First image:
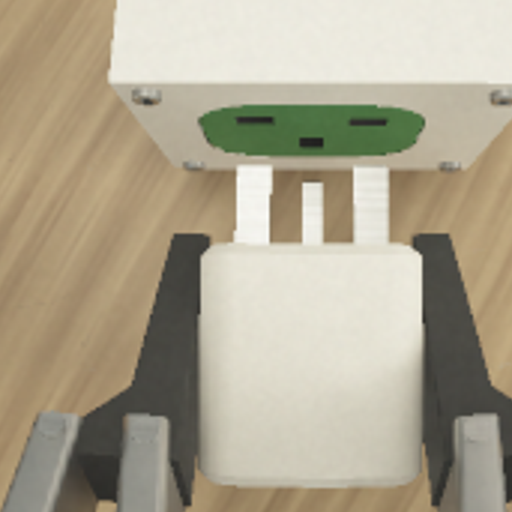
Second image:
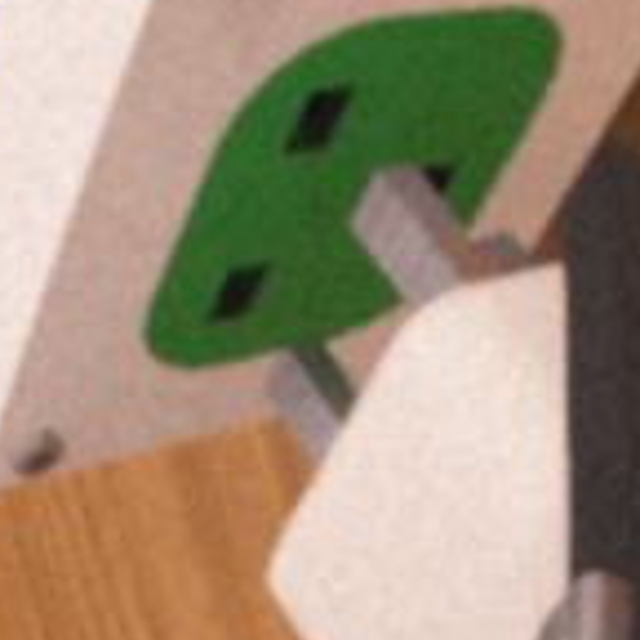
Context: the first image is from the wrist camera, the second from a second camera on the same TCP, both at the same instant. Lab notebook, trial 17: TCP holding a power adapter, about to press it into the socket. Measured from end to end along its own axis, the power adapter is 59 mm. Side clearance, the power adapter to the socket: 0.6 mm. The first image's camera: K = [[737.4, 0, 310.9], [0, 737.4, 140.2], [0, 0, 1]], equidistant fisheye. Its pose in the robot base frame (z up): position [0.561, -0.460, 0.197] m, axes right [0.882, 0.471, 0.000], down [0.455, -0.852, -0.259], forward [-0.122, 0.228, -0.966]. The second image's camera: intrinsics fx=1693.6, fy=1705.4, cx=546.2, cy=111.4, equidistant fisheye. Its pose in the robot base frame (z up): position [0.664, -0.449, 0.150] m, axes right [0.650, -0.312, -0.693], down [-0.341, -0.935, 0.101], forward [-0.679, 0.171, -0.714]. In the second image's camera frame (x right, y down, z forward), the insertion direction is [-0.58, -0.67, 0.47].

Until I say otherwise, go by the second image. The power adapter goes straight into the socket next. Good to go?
Yes. It's lined up and straight, so slide it straight in.
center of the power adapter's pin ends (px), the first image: (312, 176)
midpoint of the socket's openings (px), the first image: (311, 134)
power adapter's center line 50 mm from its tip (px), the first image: (310, 424)
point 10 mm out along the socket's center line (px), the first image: (311, 181)
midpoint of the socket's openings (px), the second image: (356, 196)
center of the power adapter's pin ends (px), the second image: (411, 262)
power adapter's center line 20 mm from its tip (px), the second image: (537, 425)
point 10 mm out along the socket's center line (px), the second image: (414, 272)
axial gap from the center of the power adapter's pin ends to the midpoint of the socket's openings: 8.9 mm
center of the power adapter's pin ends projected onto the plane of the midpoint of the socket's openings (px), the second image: (360, 195)
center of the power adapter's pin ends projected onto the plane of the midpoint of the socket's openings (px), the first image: (312, 134)
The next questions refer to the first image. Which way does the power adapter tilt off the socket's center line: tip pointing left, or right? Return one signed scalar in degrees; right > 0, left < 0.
0
